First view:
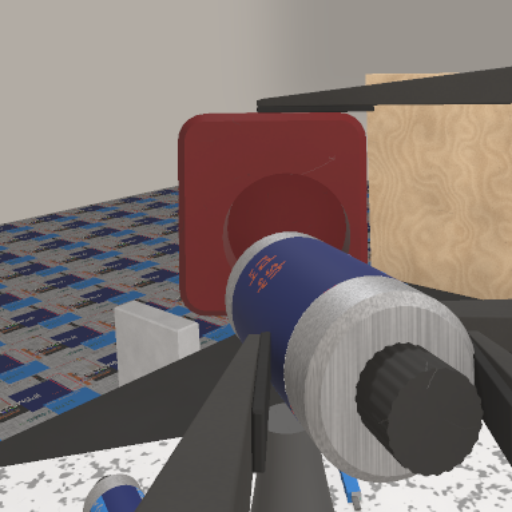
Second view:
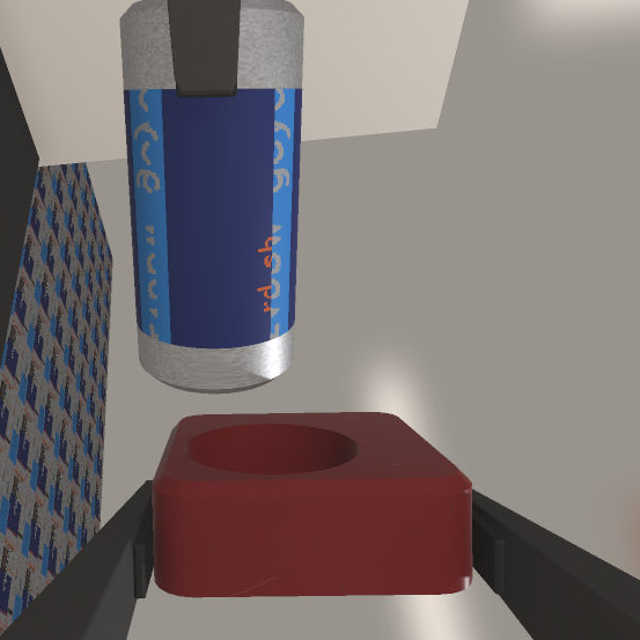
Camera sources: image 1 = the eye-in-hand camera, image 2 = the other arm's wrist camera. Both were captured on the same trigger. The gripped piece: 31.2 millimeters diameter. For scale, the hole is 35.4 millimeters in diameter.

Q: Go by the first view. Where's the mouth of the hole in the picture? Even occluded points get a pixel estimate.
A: [286, 236]
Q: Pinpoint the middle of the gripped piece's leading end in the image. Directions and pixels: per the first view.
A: [284, 292]
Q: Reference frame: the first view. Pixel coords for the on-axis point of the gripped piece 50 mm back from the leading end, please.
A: [361, 357]
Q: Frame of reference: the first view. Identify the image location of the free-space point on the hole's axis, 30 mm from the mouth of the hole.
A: [286, 261]
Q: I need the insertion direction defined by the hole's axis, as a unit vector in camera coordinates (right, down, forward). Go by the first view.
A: [-0.02, -0.01, 1.00]
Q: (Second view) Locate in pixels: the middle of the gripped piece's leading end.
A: [216, 362]
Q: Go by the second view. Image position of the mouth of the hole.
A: [270, 445]
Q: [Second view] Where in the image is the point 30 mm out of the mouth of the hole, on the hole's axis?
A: [268, 298]
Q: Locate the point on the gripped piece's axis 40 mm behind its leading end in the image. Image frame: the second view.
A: [213, 163]
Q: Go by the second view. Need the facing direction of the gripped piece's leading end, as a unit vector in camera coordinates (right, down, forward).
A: [0.01, 0.95, 0.32]
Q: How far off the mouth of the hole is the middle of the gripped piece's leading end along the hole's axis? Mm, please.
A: 17.2 mm
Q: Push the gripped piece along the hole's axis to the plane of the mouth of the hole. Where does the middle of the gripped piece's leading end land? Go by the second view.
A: [218, 445]
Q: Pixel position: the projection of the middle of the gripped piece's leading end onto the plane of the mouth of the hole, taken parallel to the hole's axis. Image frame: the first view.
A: [284, 275]
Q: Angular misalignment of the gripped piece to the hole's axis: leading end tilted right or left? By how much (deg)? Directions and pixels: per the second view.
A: Left, 1°
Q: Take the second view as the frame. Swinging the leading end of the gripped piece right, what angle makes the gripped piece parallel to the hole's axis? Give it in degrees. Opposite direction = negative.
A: 1
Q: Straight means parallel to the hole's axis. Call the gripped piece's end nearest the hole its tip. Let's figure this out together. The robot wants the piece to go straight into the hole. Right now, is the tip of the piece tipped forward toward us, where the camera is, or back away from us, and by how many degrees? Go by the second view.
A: Back away from us, 17 degrees.
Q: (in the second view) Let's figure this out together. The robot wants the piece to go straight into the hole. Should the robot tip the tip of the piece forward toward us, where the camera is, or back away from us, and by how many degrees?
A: Forward toward us, 17 degrees.
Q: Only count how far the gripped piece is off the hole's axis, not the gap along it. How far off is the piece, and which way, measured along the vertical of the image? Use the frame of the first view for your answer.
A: 10.8 mm toward the bottom
